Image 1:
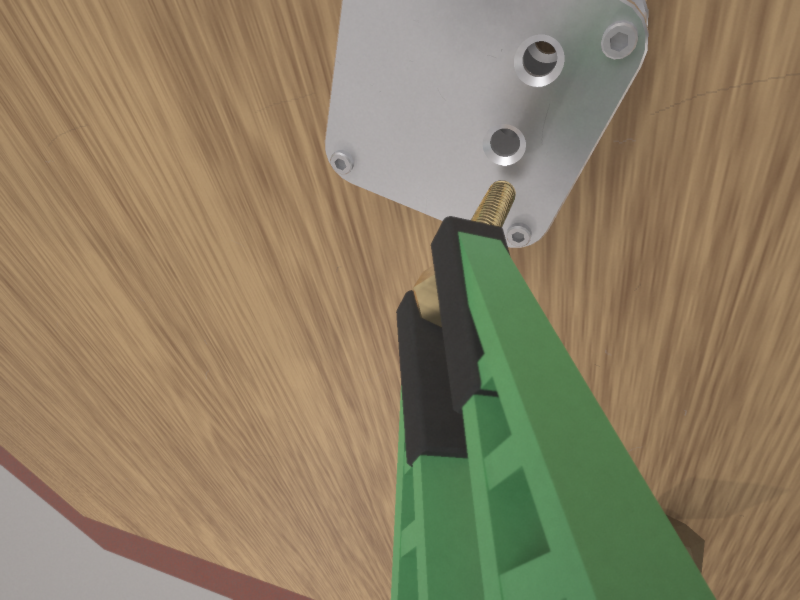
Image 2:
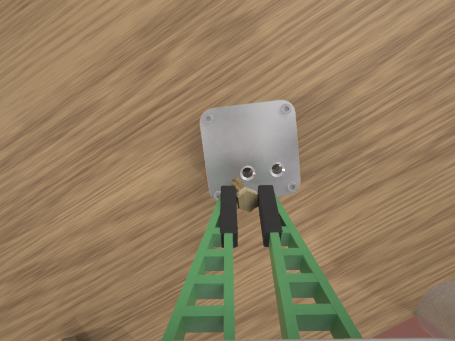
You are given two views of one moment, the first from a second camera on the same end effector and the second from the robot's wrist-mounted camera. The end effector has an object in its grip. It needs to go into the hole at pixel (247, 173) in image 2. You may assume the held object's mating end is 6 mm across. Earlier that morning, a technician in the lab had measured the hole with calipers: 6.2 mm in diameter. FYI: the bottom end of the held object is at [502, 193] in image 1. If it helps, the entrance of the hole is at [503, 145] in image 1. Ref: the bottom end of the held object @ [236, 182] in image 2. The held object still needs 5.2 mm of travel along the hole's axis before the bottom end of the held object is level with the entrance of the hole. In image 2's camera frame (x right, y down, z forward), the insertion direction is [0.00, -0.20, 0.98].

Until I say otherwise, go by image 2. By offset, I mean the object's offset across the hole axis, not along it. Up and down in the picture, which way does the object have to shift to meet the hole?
Up
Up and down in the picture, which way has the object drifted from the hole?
Down
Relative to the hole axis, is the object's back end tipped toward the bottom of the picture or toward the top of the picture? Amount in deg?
3° up
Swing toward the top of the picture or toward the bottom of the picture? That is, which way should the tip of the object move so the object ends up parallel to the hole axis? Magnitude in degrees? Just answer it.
3° up
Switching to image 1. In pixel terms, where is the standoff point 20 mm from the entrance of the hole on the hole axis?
[481, 193]
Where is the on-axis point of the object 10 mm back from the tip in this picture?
[491, 213]
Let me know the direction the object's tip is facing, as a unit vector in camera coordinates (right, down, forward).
[0.36, -0.56, 0.75]
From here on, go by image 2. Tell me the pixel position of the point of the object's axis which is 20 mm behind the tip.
[241, 190]
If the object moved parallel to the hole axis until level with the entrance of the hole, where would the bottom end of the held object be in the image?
[235, 180]
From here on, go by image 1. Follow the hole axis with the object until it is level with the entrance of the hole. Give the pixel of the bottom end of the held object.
[507, 181]
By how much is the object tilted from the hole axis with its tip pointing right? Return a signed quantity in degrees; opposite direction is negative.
+2
